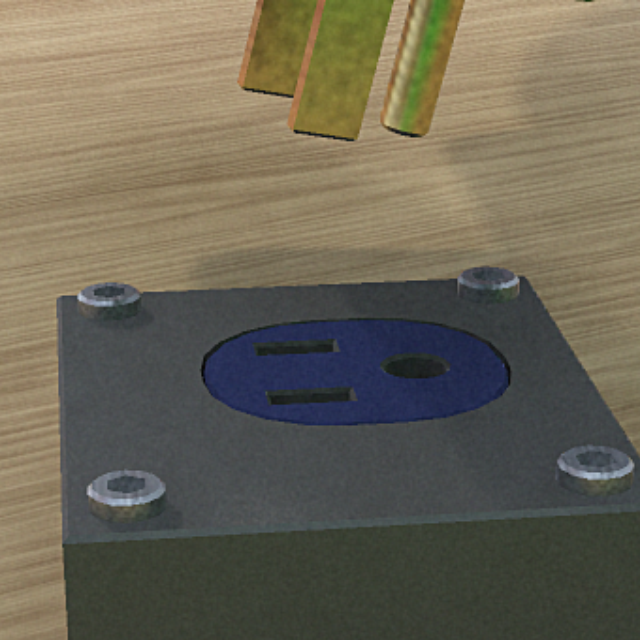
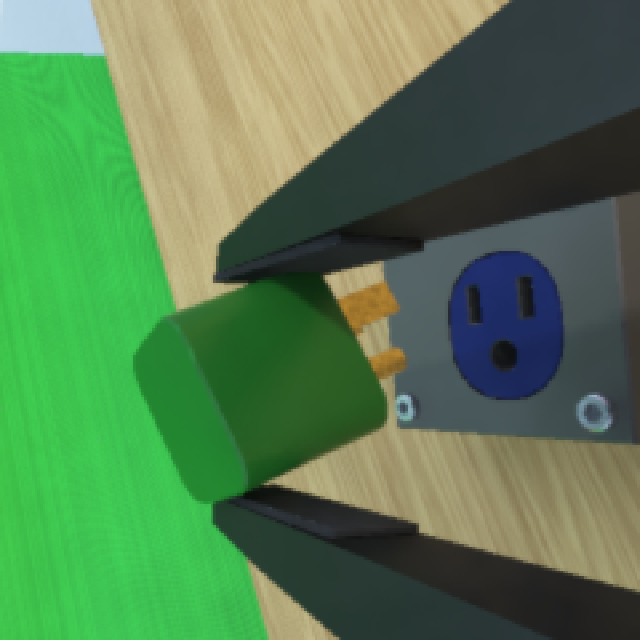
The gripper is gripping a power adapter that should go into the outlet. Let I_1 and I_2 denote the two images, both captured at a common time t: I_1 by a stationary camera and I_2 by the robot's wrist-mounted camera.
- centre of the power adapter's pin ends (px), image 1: (345, 122)
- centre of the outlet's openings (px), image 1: (355, 368)
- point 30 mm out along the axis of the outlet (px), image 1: (356, 63)
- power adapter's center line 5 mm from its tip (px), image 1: (359, 69)
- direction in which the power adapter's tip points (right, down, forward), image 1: [-0.25, 0.90, 0.36]
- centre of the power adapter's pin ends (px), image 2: (385, 331)
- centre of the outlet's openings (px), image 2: (500, 326)
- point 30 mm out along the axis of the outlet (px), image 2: (374, 339)
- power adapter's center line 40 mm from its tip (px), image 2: (210, 404)
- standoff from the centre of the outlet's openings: 25 mm
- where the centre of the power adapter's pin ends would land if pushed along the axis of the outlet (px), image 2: (489, 321)
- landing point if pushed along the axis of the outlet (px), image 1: (345, 379)

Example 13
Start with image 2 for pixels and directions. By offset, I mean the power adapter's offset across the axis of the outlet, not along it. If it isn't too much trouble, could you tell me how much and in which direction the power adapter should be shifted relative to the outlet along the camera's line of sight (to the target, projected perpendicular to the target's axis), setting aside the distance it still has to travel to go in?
3 mm toward the camera

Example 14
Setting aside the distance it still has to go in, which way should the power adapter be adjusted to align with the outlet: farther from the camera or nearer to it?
Nearer

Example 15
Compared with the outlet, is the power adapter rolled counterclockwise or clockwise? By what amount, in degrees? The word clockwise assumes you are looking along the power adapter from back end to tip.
counterclockwise, 15°

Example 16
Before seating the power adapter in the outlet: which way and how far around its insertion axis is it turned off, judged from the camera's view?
counterclockwise 15°

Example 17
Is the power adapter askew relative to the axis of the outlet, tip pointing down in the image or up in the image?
up

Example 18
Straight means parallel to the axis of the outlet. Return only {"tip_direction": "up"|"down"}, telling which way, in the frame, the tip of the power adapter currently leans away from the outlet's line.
{"tip_direction": "up"}

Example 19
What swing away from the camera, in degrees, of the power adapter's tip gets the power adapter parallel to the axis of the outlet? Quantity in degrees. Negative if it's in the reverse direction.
-1
